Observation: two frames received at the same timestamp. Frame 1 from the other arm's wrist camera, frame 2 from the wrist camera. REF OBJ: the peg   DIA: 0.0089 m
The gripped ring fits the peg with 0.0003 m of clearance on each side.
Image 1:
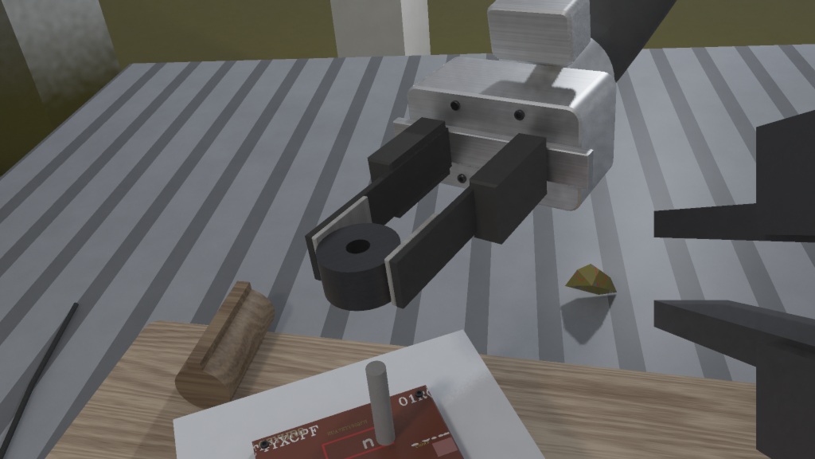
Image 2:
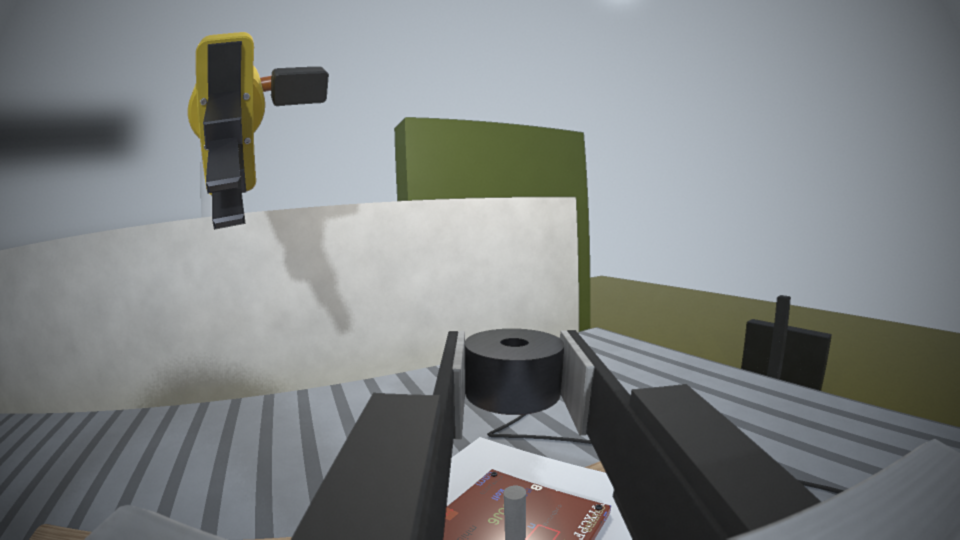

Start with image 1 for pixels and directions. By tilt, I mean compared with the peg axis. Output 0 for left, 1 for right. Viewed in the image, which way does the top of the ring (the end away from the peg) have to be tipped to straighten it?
1
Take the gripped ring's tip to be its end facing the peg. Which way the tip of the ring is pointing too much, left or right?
It points too much to the right.
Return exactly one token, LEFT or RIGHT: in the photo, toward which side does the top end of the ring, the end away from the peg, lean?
LEFT
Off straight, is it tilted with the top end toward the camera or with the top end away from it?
Top away
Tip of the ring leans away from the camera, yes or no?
No
